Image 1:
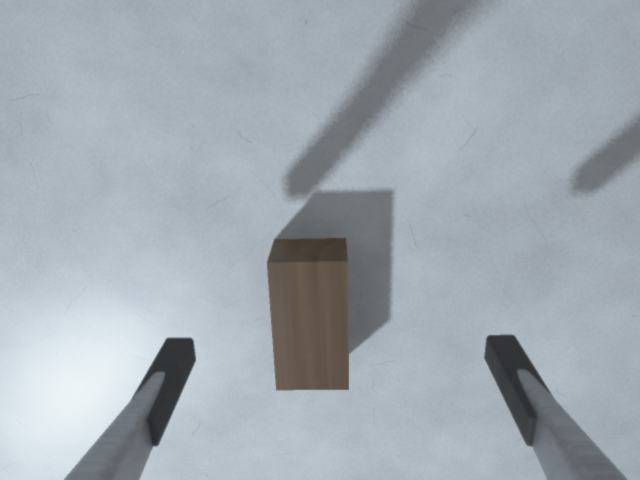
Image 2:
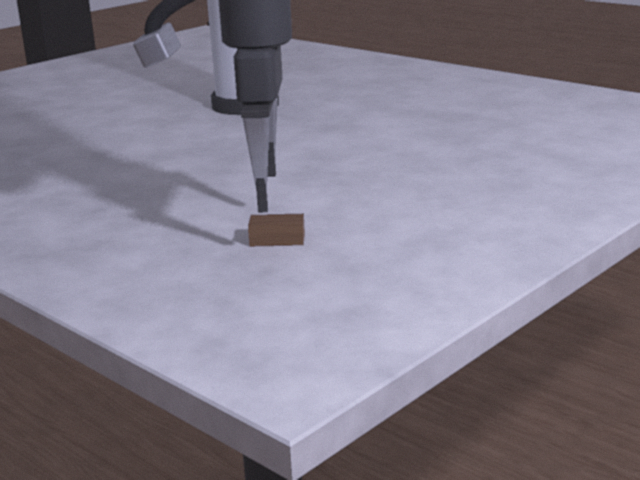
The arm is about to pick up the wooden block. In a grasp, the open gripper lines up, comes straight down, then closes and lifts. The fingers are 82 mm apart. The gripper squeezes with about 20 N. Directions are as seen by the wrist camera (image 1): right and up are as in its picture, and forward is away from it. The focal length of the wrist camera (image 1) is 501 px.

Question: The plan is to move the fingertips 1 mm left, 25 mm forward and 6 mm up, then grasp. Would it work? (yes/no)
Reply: yes
